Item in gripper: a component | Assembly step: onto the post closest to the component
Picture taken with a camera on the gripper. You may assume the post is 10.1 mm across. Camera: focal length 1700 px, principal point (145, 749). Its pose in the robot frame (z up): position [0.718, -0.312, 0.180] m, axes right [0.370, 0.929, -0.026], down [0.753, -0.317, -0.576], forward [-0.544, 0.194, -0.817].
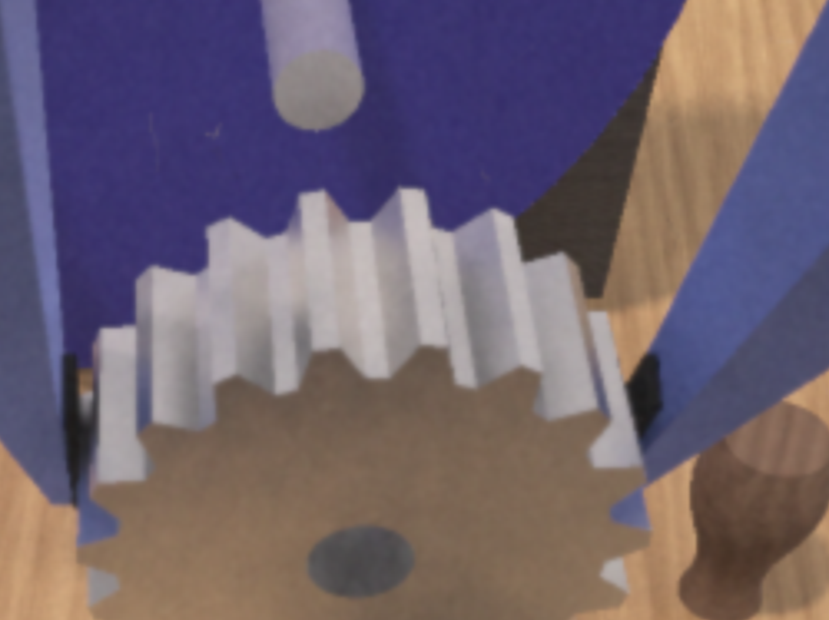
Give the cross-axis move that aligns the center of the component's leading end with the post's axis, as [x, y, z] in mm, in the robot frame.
[0.2, 0.6, 9.1]

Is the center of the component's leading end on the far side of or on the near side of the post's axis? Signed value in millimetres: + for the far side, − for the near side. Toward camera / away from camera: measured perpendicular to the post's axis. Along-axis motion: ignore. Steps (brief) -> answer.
Leading end at (345, 411), post at (318, 90)
Gap along the axis ≈ 41.7 mm
Pushed straight on, it lands at (308, 160)
Its miss has a component of 66.7 px to the far side
Scale that way ≈ 7.53 px/mm
Offset = 66.7 / 7.53 = 8.9 mm
Answer: 8.9

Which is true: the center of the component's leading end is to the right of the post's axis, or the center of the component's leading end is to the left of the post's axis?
Left

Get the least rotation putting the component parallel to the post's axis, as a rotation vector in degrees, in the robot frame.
[0, 0, 2]

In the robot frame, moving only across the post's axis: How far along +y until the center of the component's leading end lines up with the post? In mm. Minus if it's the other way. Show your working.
Move right ≈ 2.3 mm, along [0.33, 0.93, 0.18]
Move to the far side ≈ -8.9 mm, along [0.06, 0.17, -0.98]
y: 2.3 × 0.93 + -8.9 × 0.17 = 0.6 mm
Answer: 0.6

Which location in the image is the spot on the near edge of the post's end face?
(312, 51)

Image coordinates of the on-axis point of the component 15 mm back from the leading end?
(356, 519)

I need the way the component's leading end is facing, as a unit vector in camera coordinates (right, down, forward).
[0.00, -0.82, 0.58]

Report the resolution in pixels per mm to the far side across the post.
7.8

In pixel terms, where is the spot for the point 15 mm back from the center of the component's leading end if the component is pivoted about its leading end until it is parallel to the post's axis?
(361, 519)

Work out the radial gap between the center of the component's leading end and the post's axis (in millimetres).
9.1
